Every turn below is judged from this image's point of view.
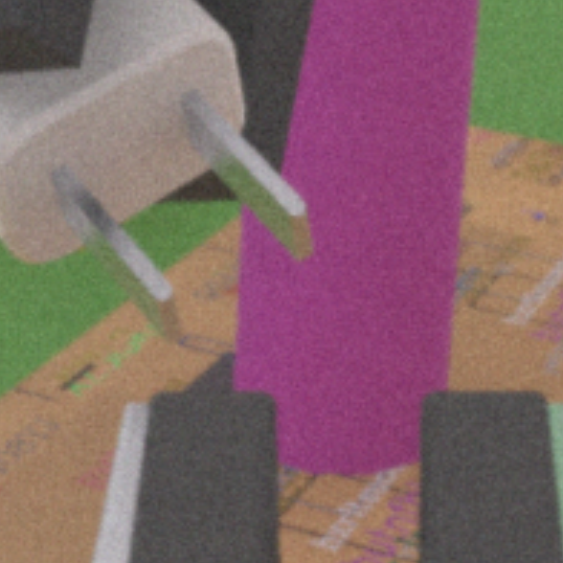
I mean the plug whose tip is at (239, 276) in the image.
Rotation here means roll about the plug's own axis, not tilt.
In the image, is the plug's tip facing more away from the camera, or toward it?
toward
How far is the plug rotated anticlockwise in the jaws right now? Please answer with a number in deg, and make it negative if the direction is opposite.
-28
